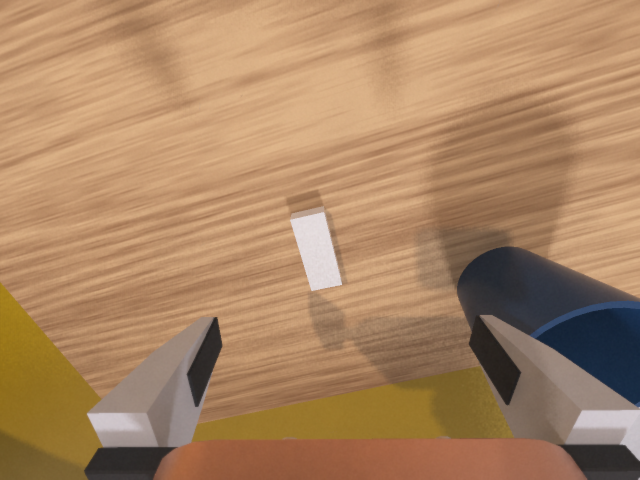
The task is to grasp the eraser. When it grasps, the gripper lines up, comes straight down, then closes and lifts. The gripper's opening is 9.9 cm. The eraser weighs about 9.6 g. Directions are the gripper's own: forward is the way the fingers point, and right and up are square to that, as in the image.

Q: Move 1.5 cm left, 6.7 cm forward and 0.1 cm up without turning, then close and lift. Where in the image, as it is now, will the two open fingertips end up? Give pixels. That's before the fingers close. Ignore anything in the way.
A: (229, 253) and (395, 252)

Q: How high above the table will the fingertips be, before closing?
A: 1.8 cm

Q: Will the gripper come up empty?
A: Yes.
